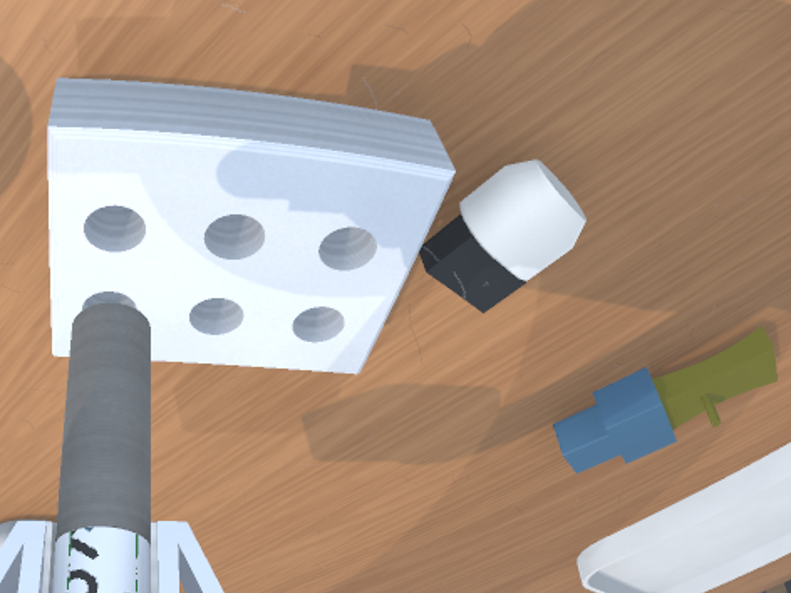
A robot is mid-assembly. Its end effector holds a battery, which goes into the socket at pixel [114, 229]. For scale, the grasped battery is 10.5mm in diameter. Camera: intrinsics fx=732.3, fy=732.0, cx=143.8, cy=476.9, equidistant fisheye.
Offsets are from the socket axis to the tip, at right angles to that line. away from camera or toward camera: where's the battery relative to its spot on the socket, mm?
toward camera, 12.5 mm
